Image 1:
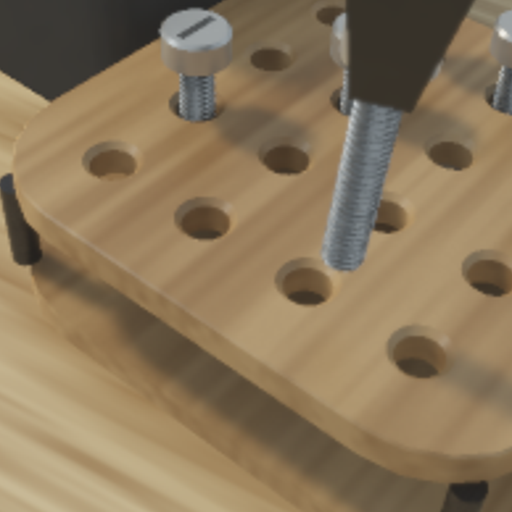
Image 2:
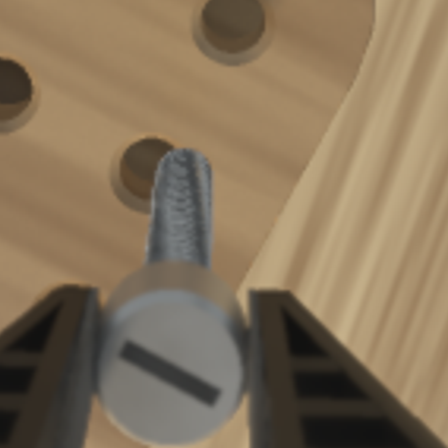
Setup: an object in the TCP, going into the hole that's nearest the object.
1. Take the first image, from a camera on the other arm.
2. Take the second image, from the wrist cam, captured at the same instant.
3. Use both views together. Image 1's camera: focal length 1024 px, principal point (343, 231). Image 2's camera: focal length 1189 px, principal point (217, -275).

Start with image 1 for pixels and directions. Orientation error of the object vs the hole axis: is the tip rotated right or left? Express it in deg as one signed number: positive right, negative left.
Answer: -4
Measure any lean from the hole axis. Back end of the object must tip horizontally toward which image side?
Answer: Left
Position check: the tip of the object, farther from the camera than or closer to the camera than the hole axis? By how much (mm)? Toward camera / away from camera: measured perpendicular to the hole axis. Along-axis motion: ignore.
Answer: 4 mm closer
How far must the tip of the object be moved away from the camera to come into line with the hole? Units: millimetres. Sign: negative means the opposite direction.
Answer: 4
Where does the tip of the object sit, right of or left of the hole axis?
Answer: Right
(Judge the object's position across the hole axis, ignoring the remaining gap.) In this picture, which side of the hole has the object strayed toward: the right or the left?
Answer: It has strayed toward the right.
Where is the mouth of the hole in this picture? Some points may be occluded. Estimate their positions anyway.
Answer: (308, 281)
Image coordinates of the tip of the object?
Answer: (342, 256)
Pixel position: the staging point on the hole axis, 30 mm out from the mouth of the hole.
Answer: (324, 118)
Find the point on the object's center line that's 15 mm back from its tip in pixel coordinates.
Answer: (362, 175)
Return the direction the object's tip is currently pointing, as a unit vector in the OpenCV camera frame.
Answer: [-0.16, 0.69, 0.71]
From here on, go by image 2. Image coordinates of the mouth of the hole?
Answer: (151, 173)
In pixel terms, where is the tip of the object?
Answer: (184, 174)
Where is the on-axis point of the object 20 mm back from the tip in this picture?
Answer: (178, 259)
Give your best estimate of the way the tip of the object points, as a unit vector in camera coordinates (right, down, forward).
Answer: [0.00, 0.01, 1.00]
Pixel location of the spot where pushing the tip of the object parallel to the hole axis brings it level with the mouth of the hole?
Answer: (187, 133)
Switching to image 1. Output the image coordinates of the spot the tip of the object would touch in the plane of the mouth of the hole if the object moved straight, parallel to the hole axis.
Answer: (335, 308)
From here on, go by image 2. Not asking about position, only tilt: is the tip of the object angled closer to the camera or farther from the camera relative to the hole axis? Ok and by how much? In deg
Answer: 4° farther
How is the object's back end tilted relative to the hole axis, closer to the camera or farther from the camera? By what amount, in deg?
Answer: 4° closer
